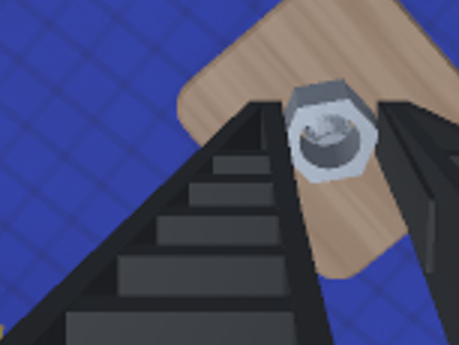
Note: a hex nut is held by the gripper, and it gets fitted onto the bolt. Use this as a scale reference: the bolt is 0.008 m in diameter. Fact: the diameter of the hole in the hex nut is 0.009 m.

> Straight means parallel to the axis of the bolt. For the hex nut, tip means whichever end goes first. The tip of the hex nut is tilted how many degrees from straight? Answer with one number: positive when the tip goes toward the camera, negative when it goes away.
+11°
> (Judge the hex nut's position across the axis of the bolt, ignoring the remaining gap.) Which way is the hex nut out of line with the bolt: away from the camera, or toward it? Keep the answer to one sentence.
It is out of line toward the camera.
